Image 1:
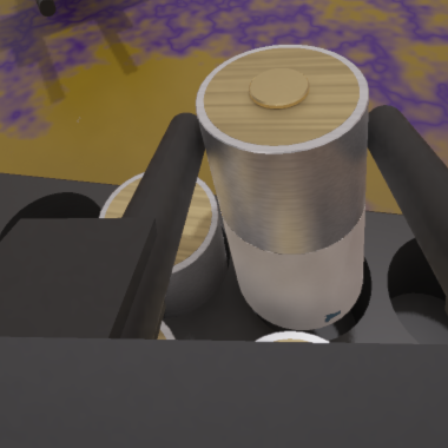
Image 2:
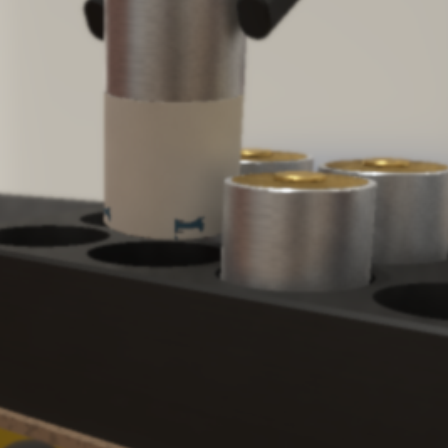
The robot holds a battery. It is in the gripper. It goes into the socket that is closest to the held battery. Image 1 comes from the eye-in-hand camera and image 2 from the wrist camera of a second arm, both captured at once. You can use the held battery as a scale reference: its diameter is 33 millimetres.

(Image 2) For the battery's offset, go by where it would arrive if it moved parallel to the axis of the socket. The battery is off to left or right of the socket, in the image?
Right
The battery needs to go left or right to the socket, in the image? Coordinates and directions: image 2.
Left
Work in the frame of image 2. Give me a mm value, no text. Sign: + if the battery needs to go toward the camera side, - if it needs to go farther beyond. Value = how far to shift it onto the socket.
0.8
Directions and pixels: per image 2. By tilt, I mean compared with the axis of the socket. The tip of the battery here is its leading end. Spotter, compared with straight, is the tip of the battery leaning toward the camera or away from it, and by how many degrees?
Away from the camera, 7°
